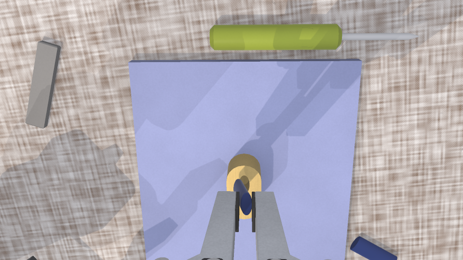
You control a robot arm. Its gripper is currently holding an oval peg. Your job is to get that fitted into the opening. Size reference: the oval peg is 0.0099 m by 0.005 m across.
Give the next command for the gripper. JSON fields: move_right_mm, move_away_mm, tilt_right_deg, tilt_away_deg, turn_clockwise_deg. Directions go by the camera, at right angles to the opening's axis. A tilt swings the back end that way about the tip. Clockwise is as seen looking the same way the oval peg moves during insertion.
{"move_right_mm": 2.8, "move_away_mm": 0.5, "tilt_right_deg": -8, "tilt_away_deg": 12, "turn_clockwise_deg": 0}
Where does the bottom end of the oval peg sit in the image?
(238, 188)
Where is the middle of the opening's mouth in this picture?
(244, 184)
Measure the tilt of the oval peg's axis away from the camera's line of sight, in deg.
16
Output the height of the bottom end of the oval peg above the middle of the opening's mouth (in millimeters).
5
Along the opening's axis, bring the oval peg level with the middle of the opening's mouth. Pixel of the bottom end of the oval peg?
(238, 183)
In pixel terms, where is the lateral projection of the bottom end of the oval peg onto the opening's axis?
(244, 189)
